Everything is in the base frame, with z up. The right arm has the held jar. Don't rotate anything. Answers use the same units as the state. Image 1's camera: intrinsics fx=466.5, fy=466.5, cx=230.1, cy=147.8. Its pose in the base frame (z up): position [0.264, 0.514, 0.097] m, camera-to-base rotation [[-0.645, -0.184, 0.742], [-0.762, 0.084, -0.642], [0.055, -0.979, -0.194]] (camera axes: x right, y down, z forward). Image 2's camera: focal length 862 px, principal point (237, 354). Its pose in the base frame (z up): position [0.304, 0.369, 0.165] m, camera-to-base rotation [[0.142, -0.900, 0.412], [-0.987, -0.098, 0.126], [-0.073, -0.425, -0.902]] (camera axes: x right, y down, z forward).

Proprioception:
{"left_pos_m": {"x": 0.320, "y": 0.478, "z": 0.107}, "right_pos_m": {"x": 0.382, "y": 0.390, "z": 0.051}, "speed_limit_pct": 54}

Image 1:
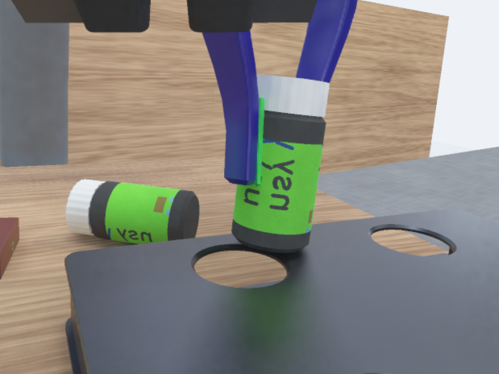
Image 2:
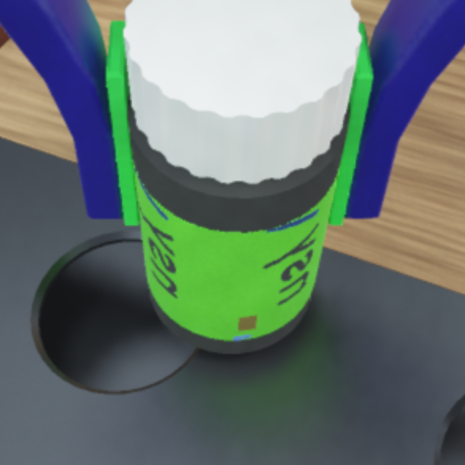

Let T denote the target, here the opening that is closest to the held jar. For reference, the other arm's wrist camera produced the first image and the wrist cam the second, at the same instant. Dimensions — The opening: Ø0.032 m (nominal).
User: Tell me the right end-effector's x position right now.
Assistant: 0.382 m
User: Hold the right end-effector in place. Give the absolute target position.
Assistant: {"x": 0.382, "y": 0.390, "z": 0.051}
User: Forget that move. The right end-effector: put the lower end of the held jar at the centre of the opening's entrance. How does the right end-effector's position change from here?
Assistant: {"x": -0.006, "y": 0.020, "z": -0.002}
